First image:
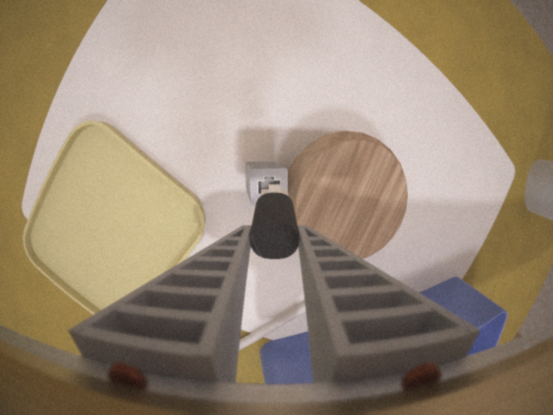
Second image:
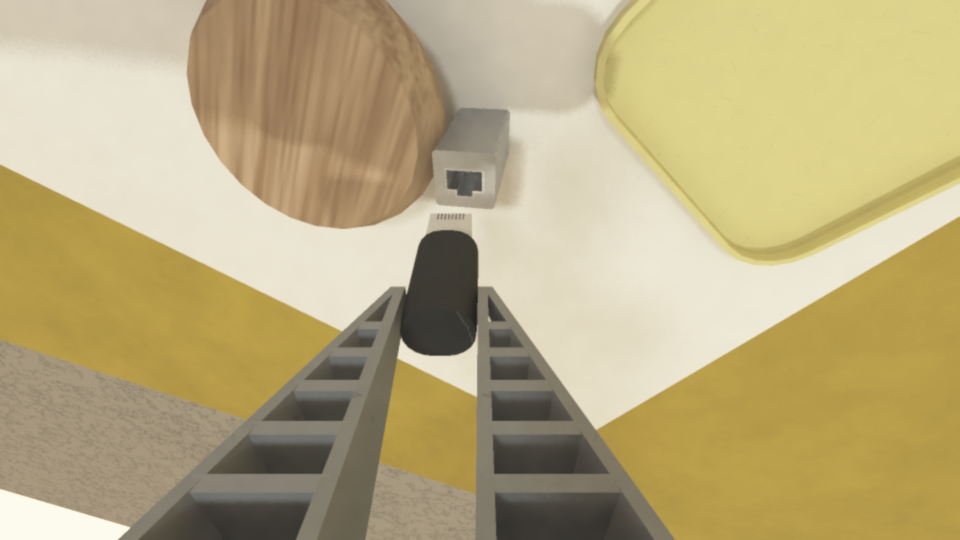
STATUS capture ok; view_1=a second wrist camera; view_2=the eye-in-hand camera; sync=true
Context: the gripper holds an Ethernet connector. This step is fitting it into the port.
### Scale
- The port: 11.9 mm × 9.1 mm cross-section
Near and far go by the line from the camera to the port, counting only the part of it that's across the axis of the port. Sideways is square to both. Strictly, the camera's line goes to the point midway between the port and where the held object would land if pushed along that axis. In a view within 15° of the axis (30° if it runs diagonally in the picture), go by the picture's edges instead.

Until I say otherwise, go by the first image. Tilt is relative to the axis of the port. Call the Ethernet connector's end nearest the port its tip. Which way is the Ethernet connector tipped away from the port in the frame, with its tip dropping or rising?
rising
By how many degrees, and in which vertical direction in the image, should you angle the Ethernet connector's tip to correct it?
5° down
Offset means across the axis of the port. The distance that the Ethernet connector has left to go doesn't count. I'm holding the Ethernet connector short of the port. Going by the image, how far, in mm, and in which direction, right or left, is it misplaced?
1.2 mm, left
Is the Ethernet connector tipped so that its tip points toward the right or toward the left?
Its tip points toward the right.
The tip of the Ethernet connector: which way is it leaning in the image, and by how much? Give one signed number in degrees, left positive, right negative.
-9°
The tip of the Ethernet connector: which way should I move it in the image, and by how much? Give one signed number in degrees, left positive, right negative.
9°
